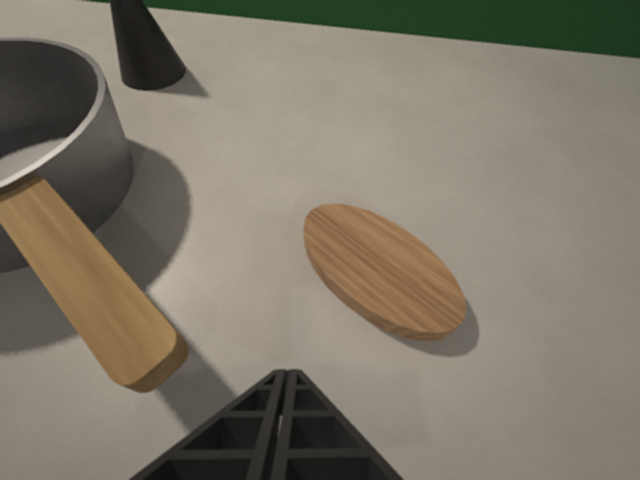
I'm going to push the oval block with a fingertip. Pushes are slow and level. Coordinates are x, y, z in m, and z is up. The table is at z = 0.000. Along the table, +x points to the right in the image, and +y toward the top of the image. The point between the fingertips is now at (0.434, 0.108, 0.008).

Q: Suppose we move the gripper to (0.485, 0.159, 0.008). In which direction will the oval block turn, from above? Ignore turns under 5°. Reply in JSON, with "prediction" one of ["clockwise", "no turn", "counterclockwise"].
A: {"prediction": "counterclockwise"}

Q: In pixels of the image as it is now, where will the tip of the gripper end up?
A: (392, 271)
